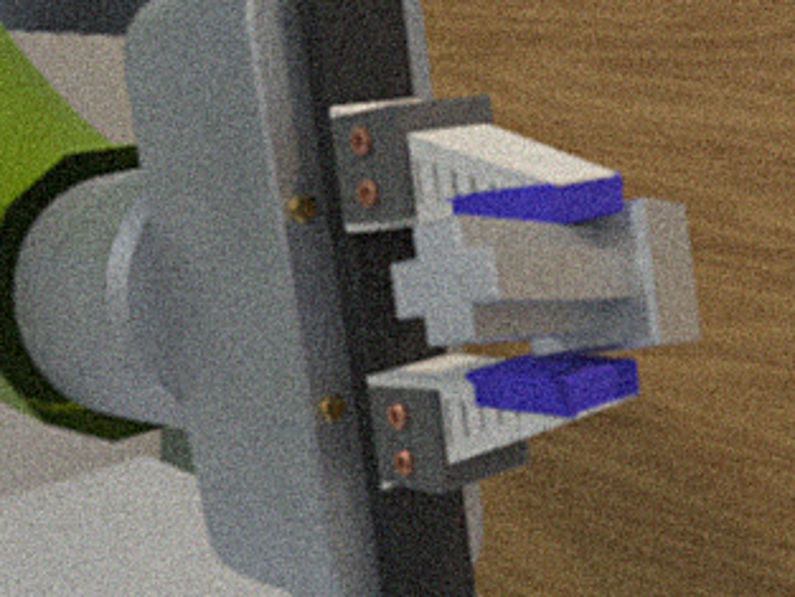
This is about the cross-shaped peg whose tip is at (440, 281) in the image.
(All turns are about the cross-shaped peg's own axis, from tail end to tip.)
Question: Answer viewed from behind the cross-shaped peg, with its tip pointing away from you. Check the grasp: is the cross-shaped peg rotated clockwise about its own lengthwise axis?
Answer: Yes
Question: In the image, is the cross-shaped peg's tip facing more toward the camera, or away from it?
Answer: Toward
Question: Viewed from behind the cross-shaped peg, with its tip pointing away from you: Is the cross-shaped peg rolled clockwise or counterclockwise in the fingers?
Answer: Clockwise
